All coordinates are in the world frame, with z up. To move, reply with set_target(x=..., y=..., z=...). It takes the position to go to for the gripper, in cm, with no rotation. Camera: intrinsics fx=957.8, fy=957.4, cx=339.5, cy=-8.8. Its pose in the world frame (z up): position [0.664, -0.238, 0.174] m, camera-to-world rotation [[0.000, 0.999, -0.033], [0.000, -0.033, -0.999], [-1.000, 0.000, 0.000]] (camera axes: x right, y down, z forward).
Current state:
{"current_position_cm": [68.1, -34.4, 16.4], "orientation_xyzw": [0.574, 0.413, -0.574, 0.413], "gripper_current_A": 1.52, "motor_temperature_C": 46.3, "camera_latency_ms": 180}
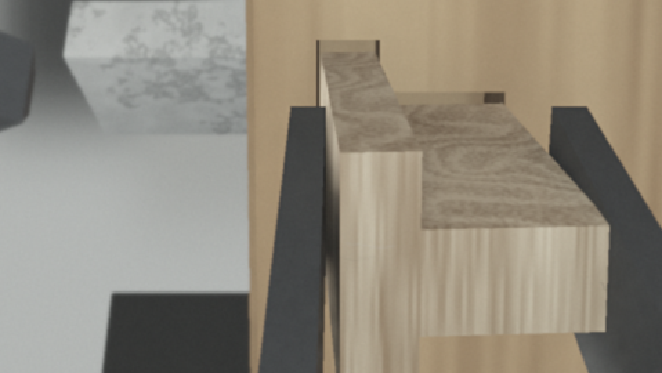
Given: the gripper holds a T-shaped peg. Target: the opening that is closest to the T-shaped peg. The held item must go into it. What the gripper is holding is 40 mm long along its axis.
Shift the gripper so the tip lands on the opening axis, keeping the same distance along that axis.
set_target(x=68.1, y=-34.4, z=16.4)
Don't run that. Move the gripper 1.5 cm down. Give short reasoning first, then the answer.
Now at [68.1, -34.4, 16.4]
Move by [0.0, 0.0, -1.5]
x: 68.1 + 0.0 = 68.1
y: -34.4 + 0.0 = -34.4
z: 16.4 - 1.5 = 14.9
Final answer: set_target(x=68.1, y=-34.4, z=14.9)
